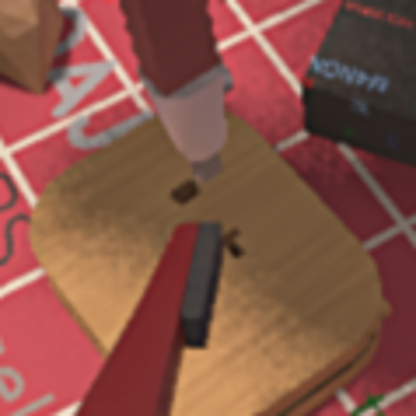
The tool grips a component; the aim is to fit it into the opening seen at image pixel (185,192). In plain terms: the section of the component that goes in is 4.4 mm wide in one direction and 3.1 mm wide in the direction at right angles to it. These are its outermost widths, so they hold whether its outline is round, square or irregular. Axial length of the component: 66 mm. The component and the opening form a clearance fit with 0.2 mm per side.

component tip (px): [208, 172]
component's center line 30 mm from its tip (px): [173, 38]
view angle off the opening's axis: 34 degrees
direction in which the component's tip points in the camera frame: [0.05, 0.53, 0.85]
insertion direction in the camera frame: [0.01, 0.49, 0.87]
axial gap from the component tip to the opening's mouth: 12.0 mm
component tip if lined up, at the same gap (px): [174, 150]
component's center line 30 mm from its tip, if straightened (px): [180, 46]
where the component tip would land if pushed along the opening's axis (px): [216, 213]
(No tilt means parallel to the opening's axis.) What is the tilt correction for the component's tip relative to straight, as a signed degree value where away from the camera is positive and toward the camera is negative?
+3°
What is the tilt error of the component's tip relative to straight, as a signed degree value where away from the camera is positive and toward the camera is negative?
-3°
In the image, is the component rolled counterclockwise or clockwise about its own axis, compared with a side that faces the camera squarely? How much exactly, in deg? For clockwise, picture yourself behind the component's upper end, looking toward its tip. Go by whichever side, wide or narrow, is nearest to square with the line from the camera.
Unclear from this view: somewhere between 4 degrees counterclockwise and 42 degrees counterclockwise. A closer look or another angle would help.
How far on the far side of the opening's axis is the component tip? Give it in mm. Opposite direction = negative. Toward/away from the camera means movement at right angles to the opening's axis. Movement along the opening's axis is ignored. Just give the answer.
-5.4
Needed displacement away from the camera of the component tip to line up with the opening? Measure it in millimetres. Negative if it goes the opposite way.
5.4
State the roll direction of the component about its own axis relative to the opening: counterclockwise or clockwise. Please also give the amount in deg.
Hard to tell from this view: probably between 5 degrees clockwise and 33 degrees counterclockwise. I'd look again from closer, or from another side.
